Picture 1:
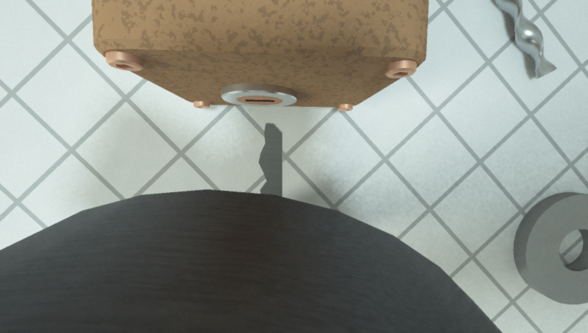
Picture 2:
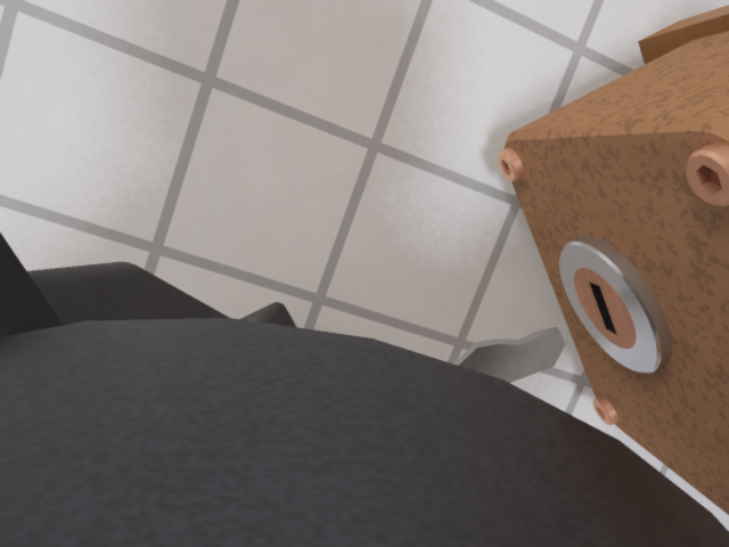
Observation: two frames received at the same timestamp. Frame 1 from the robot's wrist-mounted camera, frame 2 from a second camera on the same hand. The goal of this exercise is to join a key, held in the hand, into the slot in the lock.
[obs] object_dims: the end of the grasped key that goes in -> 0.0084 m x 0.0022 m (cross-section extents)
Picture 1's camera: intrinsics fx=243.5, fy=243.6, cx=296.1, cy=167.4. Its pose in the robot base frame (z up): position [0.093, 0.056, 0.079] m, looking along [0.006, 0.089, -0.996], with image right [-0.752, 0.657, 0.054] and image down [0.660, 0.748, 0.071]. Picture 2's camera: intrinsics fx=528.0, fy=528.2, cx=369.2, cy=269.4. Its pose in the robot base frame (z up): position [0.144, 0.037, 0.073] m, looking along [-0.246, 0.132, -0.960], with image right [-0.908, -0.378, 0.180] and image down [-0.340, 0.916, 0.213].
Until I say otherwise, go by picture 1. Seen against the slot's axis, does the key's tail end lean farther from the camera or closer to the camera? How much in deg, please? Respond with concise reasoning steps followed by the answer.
If it were straight, the key would be seen about 84° from end-on
It's seen about 98° from end-on
Its tail end leans 98 - 84 = 14° farther from the camera, so its tip points closer to the camera
Final answer: 14° farther
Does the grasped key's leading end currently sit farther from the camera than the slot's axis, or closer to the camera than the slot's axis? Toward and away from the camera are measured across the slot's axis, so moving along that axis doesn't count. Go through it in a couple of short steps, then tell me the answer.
Picture 1: tip at (269, 123), slot at (259, 100)
Picture 2: tip at (561, 335), slot at (603, 308)
Let g be the gap along the axis, d the offset away from picture 1's camera, and s the offset to the right in picture 1
s ≈ 3.2 mm
In picture 1 it looks 7.2 mm out along the axis: 0.98 g + 0.19 d = 7.2
In picture 2 it looks 0.7 mm across the axis (down is positive): -0.58 d + 0.82 s = 0.7
Solving: g = 6.7 mm, d = 3.3 mm
Final answer: farther
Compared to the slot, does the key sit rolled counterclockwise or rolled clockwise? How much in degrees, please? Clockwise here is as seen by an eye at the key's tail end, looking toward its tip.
3° counterclockwise
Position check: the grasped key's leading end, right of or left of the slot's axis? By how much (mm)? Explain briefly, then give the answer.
Tip at (269, 123), slot at (259, 100)
Gap along the axis ≈ 6.7 mm
Pushed straight in, it lands at (269, 103)
Its miss has a component of 9.9 px right
Scale that way ≈ 3.13 px/mm
Offset = 9.9 / 3.13 = 3.2 mm
Final answer: 3.2 mm right
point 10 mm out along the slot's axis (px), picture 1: (260, 132)
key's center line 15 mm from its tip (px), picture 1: (270, 166)
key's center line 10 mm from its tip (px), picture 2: (503, 357)
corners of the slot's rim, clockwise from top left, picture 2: (588, 281), (599, 285), (617, 335), (606, 329)
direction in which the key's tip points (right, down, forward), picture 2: [0.90, -0.39, -0.18]
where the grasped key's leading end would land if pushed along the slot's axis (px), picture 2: (595, 317)
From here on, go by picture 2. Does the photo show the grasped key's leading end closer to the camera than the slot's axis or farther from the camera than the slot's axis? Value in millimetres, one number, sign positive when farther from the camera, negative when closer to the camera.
4.5
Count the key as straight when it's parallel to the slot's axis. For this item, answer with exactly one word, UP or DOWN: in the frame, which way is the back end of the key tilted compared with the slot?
UP
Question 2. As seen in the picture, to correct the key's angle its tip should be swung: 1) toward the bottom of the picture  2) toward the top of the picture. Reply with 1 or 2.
2
